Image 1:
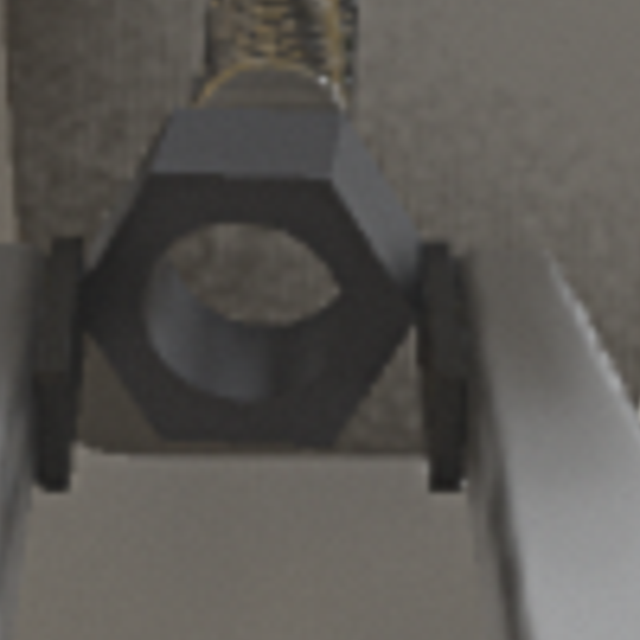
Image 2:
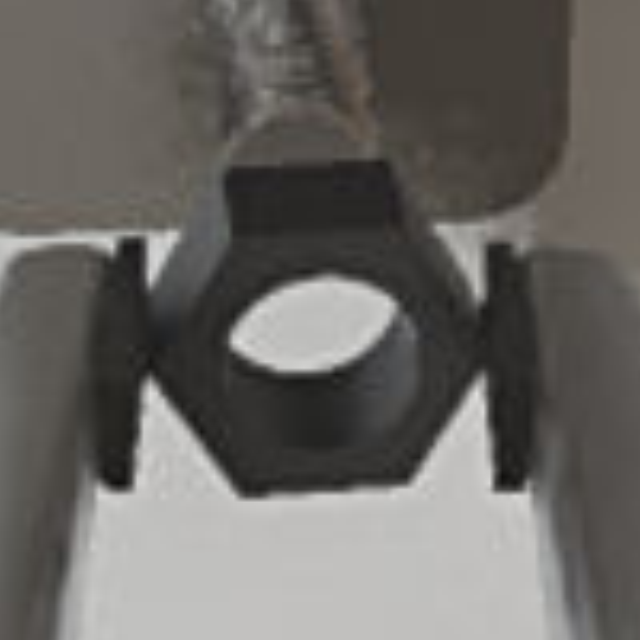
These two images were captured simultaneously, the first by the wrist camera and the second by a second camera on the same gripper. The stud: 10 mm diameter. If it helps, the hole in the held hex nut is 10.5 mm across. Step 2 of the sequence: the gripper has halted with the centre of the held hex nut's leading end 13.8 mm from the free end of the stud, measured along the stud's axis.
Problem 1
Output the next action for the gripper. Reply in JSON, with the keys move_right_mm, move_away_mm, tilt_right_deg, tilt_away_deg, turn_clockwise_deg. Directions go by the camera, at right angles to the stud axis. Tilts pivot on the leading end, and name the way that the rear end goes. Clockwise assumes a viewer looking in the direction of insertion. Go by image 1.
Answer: {"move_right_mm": 0.0, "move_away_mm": 0.0, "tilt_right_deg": 4, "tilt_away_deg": 0, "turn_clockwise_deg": 0}
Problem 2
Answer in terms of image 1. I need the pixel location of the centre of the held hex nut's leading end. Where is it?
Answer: (261, 240)
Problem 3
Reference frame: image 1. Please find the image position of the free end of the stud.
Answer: (270, 135)
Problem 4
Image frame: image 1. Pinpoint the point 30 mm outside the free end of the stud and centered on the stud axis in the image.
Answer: (247, 387)
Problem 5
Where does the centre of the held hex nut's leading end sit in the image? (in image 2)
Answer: (305, 290)
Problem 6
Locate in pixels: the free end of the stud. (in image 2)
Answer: (297, 179)
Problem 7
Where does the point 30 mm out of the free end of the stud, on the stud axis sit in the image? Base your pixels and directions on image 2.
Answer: (317, 441)
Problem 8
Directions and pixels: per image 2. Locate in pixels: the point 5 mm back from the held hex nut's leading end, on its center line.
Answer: (315, 334)
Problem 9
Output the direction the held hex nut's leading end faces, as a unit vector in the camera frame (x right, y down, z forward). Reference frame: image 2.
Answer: [-0.13, -0.43, 0.89]
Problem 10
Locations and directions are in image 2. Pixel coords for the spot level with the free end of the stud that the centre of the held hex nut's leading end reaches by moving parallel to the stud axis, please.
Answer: (297, 180)
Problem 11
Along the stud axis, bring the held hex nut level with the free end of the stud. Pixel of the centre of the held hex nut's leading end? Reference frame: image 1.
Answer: (271, 134)
